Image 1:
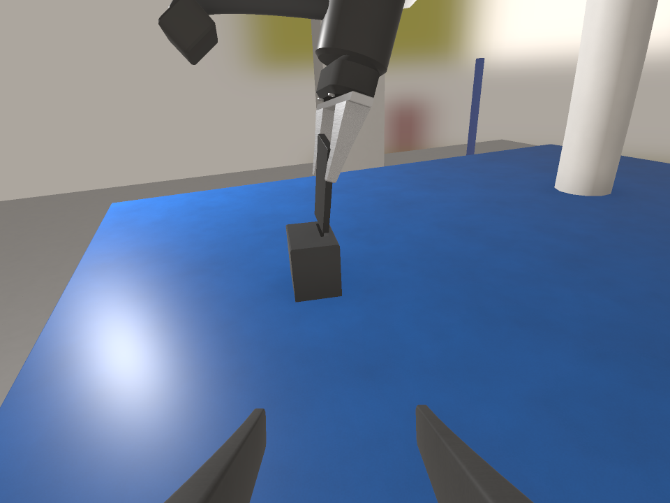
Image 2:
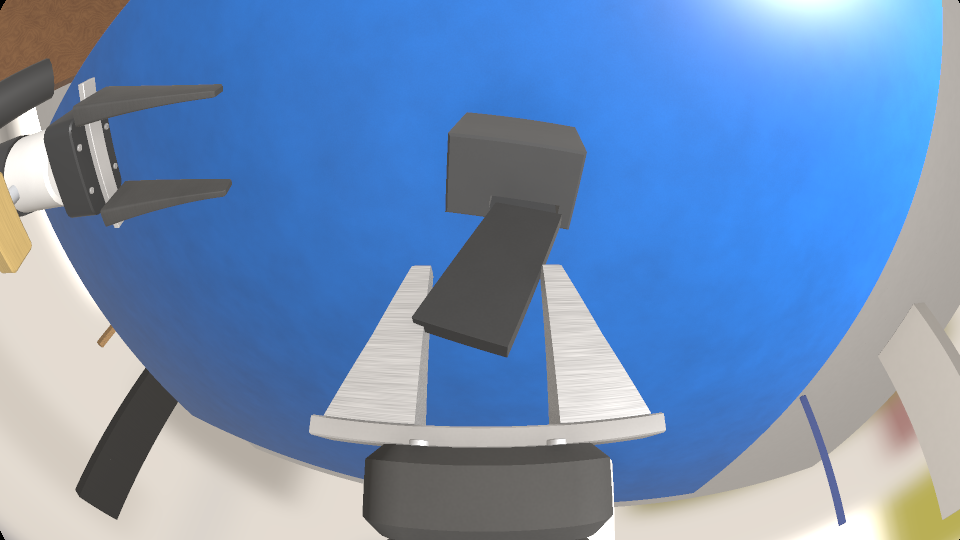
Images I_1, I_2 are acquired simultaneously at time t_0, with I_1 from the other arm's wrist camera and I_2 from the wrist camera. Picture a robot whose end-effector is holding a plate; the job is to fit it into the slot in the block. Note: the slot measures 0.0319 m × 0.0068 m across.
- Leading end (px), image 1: (321, 223)
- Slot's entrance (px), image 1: (322, 229)
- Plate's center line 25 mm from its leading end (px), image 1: (322, 198)
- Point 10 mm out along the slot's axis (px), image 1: (321, 218)
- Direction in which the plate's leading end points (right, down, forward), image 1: [-0.07, 0.79, 0.61]
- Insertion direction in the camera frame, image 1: [0.05, 0.91, 0.42]
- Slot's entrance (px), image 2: (524, 206)
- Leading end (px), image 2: (528, 212)
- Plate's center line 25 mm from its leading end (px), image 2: (510, 243)
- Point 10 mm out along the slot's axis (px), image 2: (523, 217)
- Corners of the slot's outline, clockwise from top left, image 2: (490, 195), (559, 205), (556, 218), (488, 208)
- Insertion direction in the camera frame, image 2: [0.13, -0.61, 0.78]
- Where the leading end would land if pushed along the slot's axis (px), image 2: (528, 207)
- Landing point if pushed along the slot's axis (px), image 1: (321, 228)
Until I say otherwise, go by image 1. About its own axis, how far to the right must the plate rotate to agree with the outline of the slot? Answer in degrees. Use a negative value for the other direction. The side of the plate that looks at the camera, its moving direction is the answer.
-6
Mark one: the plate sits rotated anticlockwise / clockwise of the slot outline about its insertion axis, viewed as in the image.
anticlockwise
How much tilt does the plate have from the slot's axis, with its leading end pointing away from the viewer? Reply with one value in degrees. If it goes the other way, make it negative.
13
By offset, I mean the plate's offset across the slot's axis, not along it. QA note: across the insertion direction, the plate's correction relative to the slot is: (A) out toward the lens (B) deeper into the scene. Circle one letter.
A
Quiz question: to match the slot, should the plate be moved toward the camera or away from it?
Toward it
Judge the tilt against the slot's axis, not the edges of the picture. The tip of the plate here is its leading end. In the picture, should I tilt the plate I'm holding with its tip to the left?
No
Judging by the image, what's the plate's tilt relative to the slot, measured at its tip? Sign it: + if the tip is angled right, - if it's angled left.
-6°
